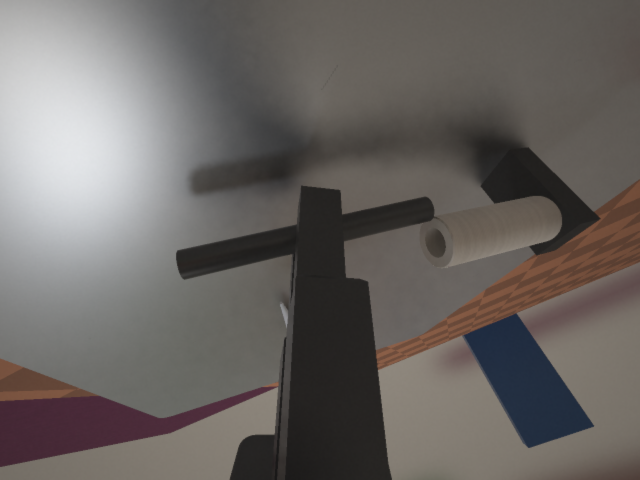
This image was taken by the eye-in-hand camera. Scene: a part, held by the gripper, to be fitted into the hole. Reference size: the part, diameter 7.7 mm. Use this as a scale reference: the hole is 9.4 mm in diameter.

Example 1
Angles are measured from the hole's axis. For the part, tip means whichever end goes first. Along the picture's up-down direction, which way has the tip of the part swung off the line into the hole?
Upward

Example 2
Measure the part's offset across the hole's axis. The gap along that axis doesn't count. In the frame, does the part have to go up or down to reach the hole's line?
It has to go down in the frame.

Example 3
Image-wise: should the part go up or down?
Down

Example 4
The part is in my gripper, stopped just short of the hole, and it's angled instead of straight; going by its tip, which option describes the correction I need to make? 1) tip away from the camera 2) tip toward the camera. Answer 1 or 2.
1

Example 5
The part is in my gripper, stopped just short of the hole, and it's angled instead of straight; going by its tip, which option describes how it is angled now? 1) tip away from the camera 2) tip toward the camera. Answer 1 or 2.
2

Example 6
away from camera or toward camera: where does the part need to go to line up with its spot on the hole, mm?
away from camera, 1 mm

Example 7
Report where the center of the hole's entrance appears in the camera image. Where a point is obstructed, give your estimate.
x=434, y=242

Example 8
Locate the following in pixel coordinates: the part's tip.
x=426, y=209

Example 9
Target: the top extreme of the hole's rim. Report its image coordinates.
x=431, y=227

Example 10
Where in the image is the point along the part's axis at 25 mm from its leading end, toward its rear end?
x=350, y=226

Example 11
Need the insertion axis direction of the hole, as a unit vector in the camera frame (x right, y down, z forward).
[0.94, -0.19, 0.28]

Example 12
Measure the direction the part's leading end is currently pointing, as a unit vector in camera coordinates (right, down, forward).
[0.95, -0.22, 0.22]

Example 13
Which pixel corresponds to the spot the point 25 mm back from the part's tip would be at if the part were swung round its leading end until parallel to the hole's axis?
x=351, y=223

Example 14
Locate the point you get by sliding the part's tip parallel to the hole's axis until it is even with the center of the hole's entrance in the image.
x=430, y=208

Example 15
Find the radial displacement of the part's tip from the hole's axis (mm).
11
